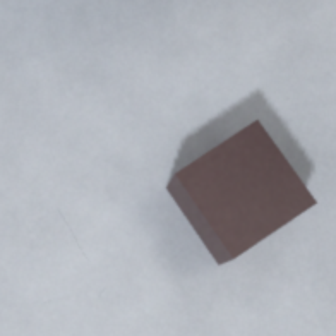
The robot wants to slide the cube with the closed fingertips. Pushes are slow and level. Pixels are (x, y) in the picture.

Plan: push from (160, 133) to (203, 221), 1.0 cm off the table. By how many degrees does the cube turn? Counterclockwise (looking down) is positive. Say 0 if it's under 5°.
35
